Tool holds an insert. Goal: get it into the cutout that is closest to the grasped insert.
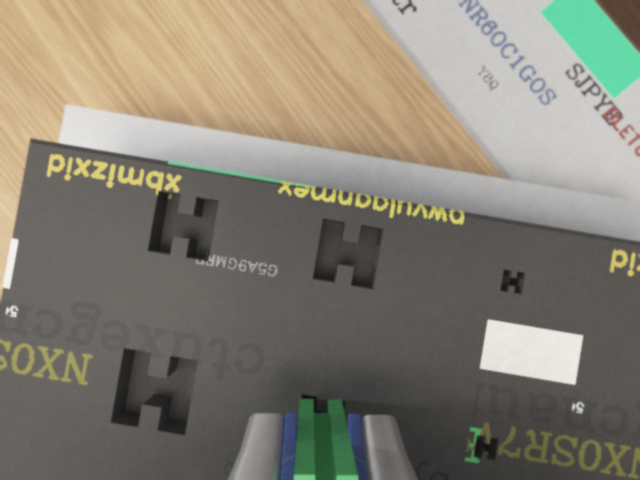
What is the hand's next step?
Twist the insert 8° clockwise, as seen from its back end. Then push it straight in.

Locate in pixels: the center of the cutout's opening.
[320, 419]

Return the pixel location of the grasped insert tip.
[320, 420]

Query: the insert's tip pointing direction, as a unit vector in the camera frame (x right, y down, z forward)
[-0.02, 0.04, 1.00]

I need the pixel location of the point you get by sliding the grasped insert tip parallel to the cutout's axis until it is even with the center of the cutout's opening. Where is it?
[320, 419]
